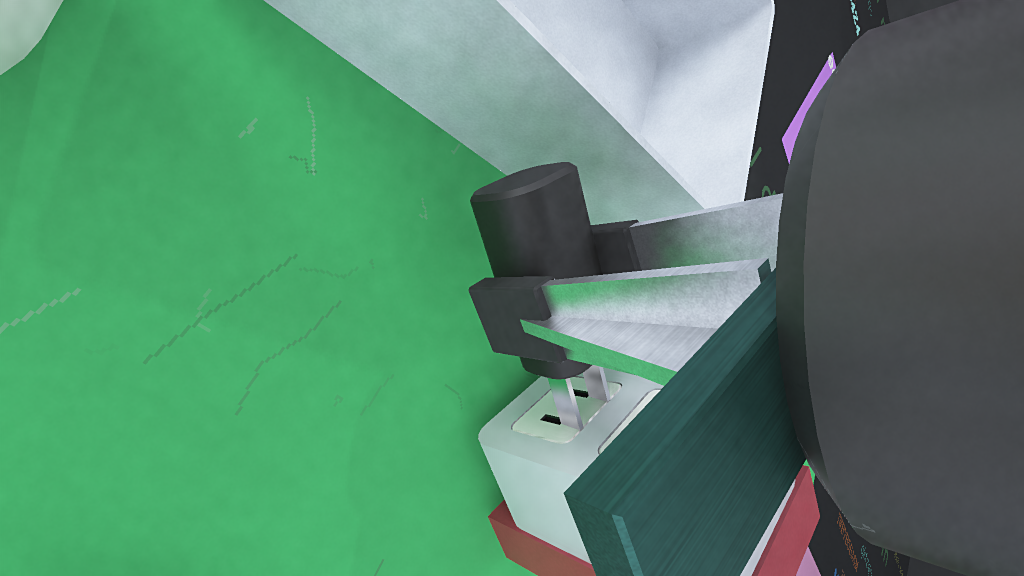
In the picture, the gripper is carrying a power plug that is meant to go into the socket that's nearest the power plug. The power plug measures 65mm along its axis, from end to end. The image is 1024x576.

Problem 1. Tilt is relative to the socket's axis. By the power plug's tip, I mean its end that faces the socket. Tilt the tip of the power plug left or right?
Right
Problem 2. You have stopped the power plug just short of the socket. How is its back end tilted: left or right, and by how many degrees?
Right, 3.5°
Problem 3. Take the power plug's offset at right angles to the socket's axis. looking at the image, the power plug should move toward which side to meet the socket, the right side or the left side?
the left side
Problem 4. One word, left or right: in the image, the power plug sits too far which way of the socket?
right
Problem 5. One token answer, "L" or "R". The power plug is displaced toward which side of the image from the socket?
R
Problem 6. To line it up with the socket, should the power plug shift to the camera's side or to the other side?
the other side
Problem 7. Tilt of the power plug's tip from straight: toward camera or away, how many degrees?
Away, 3.9°
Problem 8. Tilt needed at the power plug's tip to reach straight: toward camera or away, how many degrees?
Toward, 3.9°
